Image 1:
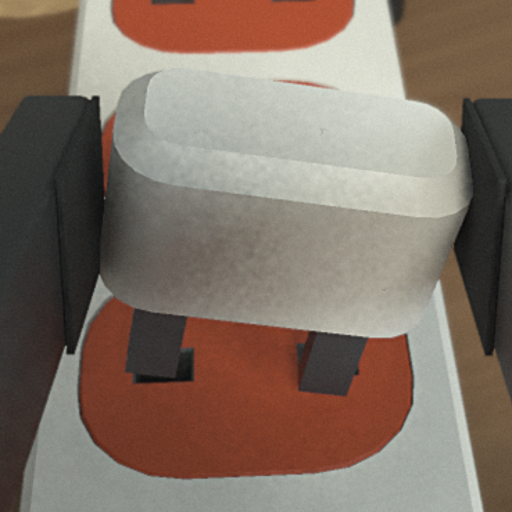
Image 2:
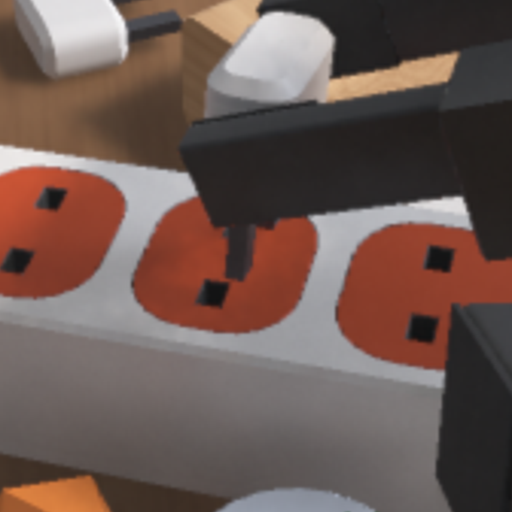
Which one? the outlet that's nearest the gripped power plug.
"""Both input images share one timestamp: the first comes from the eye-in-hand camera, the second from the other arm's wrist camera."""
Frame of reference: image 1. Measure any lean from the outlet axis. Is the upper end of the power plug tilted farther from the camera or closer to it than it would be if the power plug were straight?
closer

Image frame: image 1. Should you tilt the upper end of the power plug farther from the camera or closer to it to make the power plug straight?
farther

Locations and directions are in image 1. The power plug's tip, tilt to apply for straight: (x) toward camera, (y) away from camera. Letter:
x

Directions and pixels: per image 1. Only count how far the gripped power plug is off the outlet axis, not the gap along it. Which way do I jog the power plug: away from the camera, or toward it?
away

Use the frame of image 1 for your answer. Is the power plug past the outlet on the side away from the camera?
No

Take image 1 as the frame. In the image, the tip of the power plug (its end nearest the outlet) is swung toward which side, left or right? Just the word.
left

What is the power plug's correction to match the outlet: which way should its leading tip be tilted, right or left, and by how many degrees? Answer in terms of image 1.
Right, 10 degrees

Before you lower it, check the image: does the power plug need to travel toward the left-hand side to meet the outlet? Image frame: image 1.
No

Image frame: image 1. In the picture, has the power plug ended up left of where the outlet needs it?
Yes

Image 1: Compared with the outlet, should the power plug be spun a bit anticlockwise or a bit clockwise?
anticlockwise

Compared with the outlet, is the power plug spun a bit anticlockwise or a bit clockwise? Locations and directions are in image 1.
clockwise
